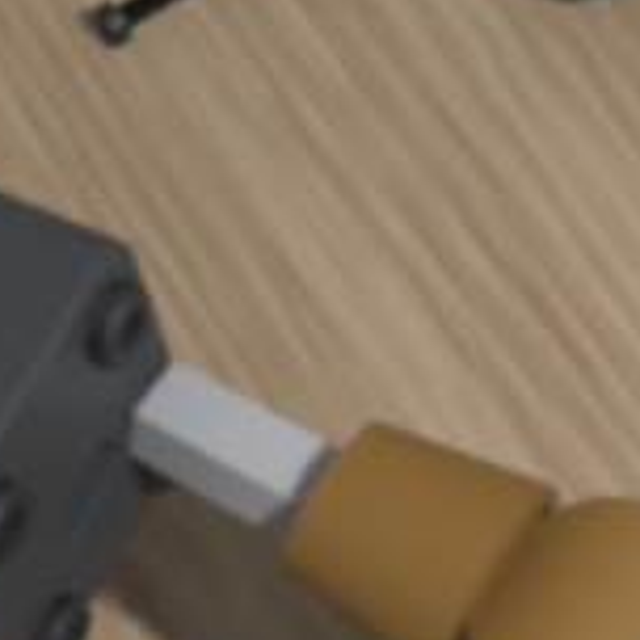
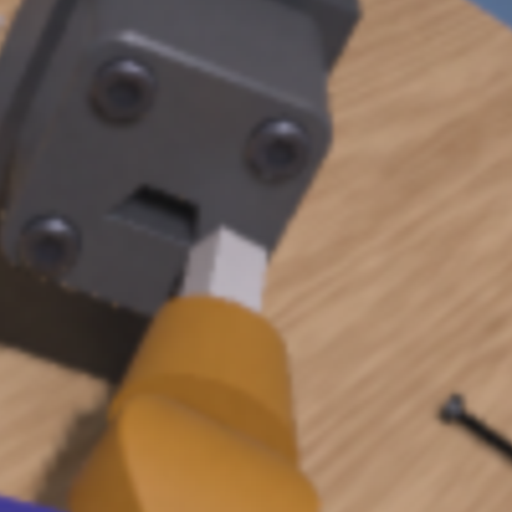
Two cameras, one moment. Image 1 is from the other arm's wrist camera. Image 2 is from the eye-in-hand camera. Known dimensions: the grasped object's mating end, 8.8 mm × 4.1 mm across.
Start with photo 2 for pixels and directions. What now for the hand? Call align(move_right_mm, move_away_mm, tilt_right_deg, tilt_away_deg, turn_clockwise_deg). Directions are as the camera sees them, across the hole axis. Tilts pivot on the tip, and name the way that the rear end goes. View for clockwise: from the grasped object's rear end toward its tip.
align(-8.2, -4.4, 6, 0, -4)
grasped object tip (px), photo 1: [156, 398]
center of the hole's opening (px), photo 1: [89, 487]
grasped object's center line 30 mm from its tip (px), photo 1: [483, 579]
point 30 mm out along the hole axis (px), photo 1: [439, 636]
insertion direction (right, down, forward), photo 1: [-0.91, -0.38, 0.15]
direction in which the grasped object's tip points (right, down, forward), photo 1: [-0.87, -0.48, 0.15]
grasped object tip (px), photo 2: [235, 252]
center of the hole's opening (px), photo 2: [161, 213]
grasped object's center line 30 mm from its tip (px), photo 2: [205, 434]
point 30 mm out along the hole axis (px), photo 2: [151, 392]
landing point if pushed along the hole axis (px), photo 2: [235, 248]
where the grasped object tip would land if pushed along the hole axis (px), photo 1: [149, 395]
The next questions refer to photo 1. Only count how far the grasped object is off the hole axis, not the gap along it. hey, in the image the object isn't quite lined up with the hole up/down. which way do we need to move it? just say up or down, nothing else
down
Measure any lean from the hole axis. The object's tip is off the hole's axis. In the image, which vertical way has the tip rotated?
Up
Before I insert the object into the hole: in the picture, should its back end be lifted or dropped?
Lifted
